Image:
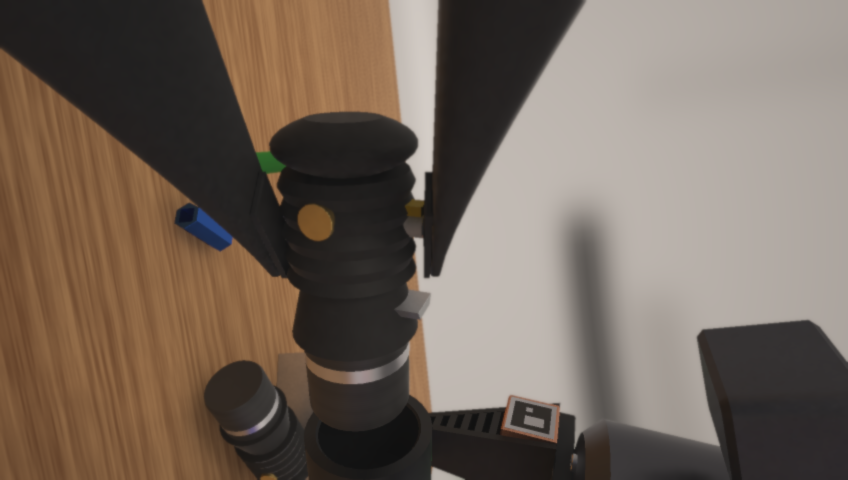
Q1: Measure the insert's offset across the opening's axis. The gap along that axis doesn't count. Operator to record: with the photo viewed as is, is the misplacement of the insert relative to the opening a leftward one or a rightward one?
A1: Leftward
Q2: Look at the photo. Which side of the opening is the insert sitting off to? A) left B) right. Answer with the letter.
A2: A
